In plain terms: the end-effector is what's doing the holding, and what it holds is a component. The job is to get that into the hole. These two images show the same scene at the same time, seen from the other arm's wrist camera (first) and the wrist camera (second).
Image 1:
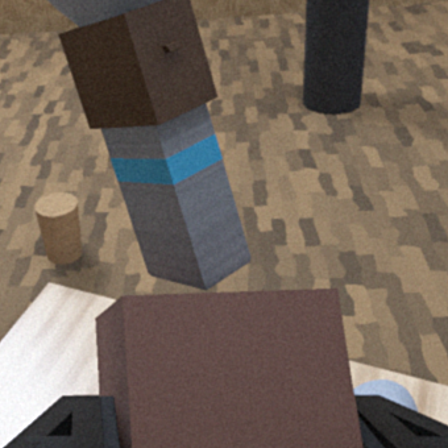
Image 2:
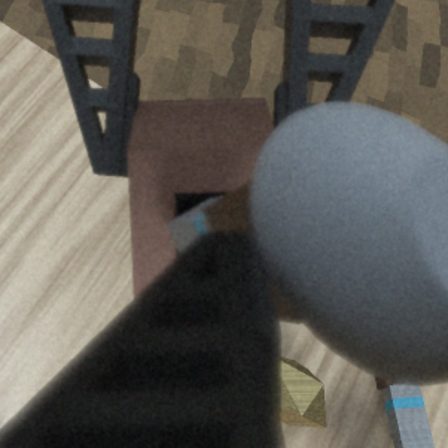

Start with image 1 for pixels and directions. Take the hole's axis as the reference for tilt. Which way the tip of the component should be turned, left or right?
It should be turned to the left.
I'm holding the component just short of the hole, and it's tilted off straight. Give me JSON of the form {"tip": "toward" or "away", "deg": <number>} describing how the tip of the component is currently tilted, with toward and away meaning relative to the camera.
{"tip": "away", "deg": 32}
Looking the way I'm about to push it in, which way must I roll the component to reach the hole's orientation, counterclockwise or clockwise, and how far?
Clockwise, 23°.
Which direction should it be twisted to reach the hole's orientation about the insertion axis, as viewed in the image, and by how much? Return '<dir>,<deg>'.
clockwise,23
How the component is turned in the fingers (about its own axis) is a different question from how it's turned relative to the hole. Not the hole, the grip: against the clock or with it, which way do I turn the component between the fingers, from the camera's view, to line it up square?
with
